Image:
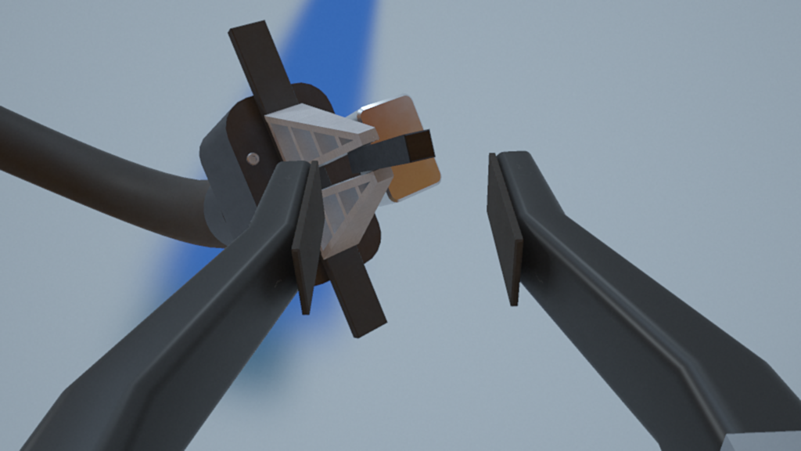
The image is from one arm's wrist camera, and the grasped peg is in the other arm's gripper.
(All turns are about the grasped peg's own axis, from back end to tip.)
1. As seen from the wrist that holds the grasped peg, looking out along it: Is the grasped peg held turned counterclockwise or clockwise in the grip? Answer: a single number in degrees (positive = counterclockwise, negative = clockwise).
8

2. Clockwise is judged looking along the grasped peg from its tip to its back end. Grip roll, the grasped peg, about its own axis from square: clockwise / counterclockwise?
clockwise

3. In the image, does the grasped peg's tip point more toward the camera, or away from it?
toward

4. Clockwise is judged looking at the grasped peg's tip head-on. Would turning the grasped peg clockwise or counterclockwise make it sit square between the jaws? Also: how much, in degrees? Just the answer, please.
counterclockwise, 8°
